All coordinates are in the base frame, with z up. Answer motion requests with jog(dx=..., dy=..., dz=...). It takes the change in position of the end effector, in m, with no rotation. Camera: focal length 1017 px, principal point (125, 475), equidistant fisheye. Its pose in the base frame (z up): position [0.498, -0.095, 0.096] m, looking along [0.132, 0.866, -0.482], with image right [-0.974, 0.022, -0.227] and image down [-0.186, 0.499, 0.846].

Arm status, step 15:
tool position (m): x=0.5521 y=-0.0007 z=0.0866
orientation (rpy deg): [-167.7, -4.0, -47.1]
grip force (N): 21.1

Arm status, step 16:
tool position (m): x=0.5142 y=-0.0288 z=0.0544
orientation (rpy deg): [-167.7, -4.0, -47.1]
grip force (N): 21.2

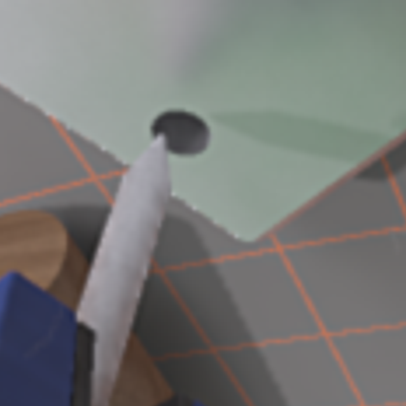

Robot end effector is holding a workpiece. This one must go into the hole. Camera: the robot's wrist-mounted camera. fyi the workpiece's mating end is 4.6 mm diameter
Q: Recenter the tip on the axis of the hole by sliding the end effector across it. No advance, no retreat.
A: jog(dx=-0.0011, dy=0.0031, dz=0.0000)
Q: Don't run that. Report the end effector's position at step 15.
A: x=0.5521 y=-0.0007 z=0.0866
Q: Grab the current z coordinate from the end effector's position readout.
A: 0.0544
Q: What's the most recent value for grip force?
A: 21.2 N
